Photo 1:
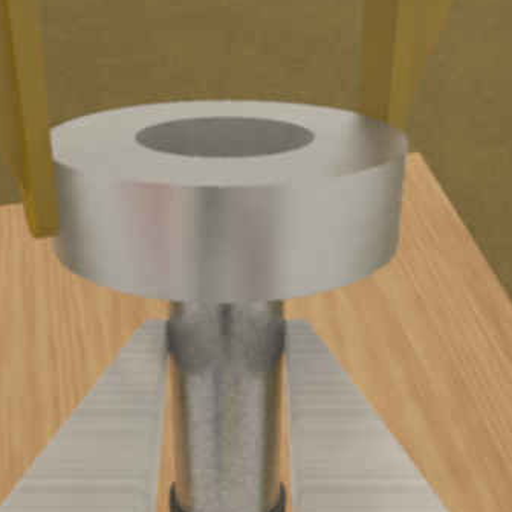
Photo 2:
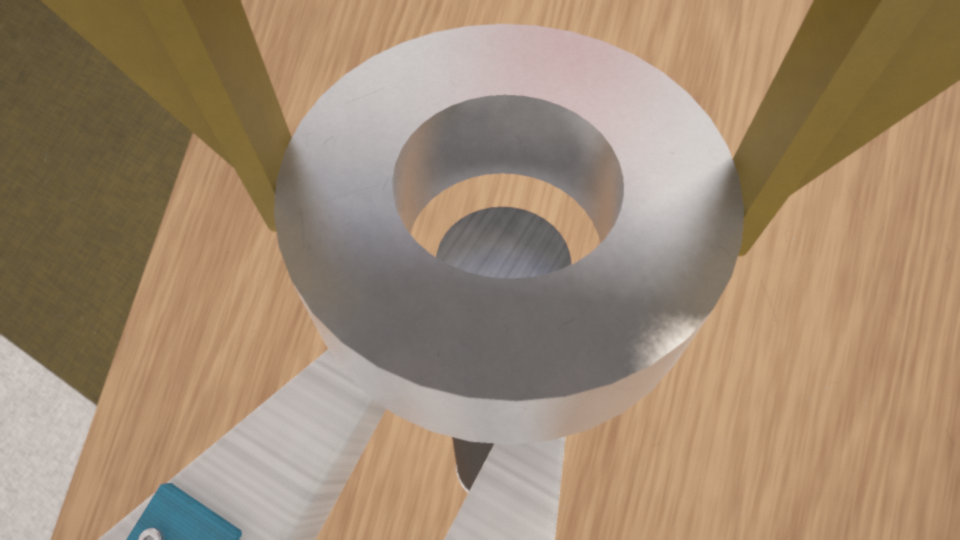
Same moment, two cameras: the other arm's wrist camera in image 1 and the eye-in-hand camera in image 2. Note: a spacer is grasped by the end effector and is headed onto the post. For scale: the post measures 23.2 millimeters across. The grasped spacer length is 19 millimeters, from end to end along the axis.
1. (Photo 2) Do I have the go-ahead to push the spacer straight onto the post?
Yes. It's lined up and straight, so push it straight on.
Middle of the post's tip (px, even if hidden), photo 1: [225, 252]
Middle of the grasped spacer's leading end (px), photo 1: [225, 234]
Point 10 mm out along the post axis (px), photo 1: [225, 202]
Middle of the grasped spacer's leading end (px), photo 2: [504, 250]
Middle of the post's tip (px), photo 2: [503, 261]
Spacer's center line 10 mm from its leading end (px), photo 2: [505, 214]
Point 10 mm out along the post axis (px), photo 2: [505, 228]
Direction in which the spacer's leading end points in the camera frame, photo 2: [0.00, 0.50, 0.87]
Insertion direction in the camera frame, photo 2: [0.00, 0.50, 0.87]
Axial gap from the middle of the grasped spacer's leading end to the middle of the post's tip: 3.7 mm
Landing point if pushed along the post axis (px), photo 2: [503, 261]
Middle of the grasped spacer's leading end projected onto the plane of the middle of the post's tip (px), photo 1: [225, 252]
